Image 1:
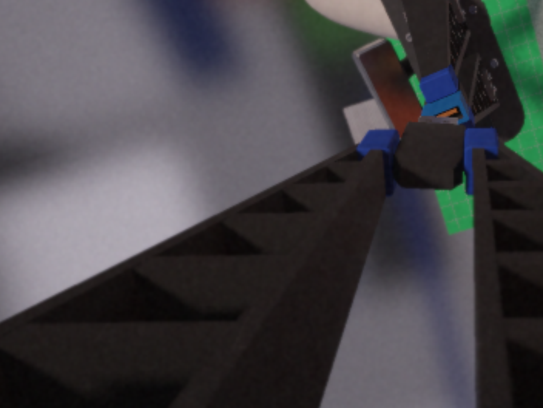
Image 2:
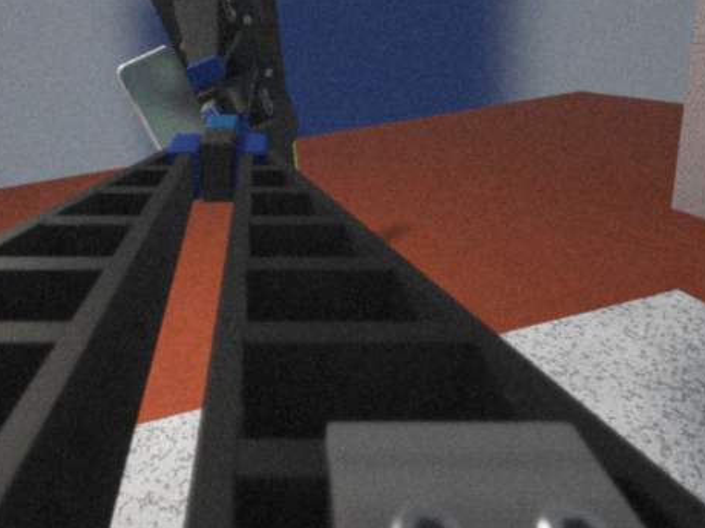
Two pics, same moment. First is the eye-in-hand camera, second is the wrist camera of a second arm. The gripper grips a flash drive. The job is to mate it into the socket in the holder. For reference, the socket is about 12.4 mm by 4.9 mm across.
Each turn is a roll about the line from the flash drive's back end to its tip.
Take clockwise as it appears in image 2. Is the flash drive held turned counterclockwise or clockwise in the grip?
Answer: counterclockwise
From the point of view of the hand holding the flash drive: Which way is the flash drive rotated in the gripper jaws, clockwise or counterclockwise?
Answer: clockwise
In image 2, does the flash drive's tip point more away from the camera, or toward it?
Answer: toward
